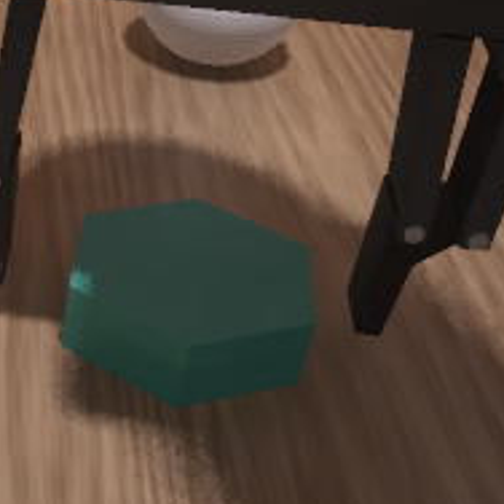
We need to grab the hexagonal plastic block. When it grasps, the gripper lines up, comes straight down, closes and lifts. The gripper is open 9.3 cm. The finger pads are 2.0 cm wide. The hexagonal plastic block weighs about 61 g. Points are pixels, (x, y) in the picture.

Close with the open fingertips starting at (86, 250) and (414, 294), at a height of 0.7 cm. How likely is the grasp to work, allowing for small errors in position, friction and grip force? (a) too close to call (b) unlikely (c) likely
b
